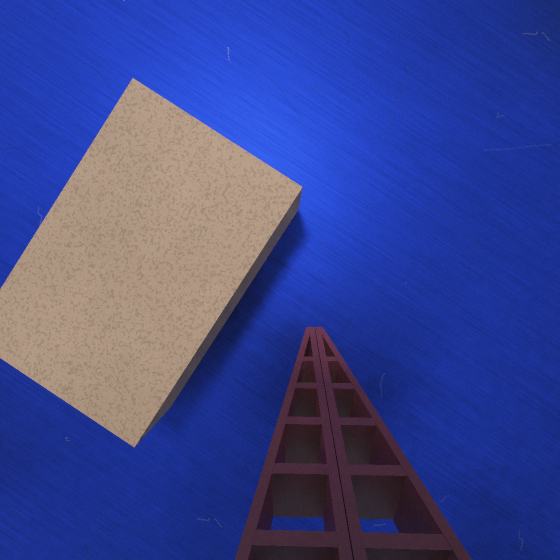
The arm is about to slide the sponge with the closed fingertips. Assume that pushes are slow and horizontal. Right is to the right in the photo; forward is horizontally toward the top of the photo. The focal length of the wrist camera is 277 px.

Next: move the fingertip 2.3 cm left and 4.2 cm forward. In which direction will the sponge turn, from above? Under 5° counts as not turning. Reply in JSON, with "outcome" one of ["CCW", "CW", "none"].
{"outcome": "CCW"}
